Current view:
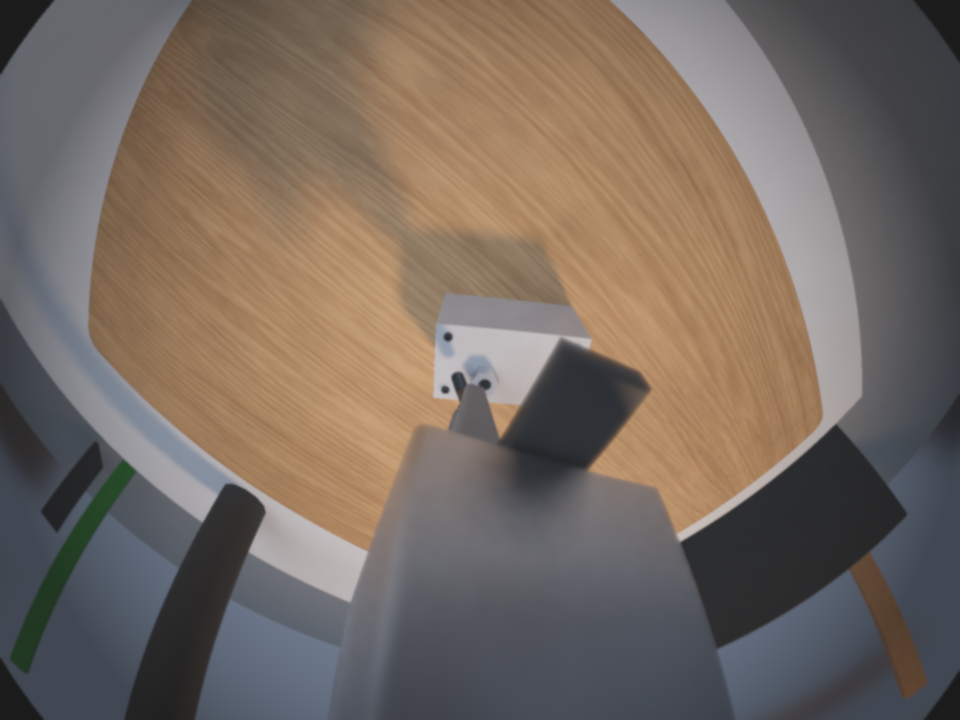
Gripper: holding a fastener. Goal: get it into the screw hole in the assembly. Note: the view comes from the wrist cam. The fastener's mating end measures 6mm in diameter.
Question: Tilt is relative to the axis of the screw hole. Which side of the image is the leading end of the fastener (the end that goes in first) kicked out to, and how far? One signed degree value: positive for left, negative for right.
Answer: 16°
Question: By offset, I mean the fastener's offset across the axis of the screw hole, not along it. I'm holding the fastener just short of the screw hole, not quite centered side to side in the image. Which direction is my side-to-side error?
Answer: Leftward.
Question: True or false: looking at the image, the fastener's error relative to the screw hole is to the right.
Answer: False
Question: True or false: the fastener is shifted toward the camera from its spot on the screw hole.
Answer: True
